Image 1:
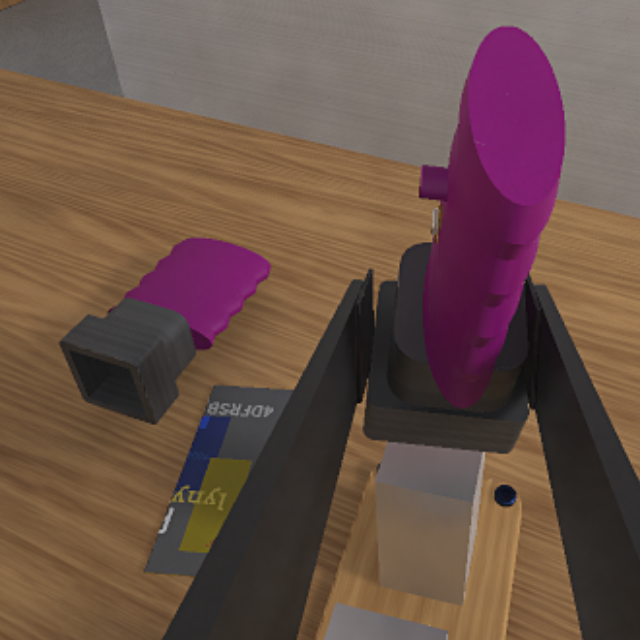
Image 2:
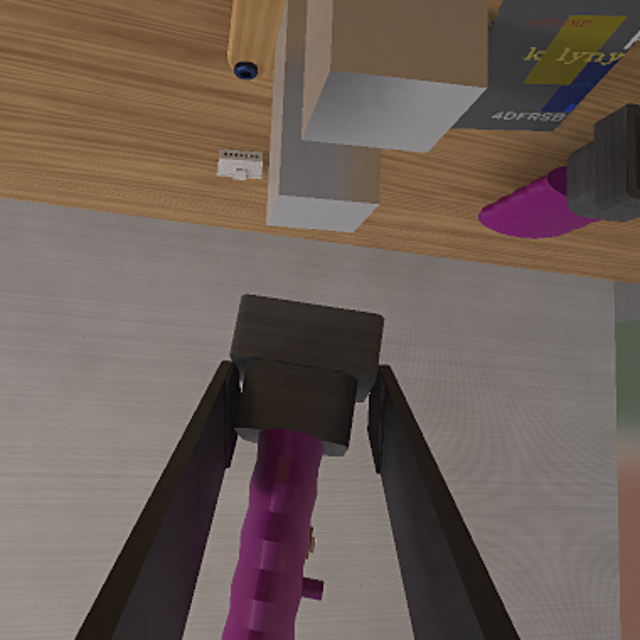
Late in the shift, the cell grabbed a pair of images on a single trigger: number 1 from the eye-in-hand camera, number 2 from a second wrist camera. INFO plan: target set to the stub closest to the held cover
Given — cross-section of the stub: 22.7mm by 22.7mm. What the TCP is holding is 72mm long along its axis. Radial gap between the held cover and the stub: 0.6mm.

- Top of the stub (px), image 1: (433, 450)
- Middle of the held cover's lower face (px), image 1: (440, 381)
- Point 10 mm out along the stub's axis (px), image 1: (434, 424)
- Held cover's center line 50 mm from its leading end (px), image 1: (485, 216)
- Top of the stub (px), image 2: (319, 215)
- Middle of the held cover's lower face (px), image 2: (311, 325)
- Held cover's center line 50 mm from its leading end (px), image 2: (273, 550)
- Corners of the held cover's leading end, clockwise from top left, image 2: (240, 292), (386, 314), (370, 352), (251, 333)
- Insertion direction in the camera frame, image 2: [0.05, -0.99, 0.12]
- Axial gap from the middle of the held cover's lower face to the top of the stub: 26.7 mm
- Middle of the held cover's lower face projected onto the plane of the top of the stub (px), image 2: (315, 212)
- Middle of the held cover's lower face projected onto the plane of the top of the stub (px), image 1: (437, 457)
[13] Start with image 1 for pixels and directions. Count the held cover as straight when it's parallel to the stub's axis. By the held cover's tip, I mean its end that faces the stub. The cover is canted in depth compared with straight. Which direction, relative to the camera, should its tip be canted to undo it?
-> Toward the camera
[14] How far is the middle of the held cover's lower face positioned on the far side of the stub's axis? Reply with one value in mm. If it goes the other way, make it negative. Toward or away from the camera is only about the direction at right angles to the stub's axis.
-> -1.8
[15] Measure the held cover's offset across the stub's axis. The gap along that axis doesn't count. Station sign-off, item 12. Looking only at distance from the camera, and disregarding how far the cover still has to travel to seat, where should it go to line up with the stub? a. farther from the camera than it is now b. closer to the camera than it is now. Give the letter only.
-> a
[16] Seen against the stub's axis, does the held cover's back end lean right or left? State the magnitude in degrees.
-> Right, 7 deg
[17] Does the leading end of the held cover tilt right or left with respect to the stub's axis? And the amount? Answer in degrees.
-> Left, 7 deg
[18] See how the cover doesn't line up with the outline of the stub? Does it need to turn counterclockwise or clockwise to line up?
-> clockwise
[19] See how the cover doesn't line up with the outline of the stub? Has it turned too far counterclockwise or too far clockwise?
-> counterclockwise
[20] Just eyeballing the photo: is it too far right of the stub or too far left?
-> It's too far right.
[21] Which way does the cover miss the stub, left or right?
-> right
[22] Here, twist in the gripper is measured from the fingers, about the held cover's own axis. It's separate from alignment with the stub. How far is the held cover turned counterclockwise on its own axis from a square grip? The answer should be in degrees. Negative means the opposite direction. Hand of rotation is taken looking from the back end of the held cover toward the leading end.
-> 0
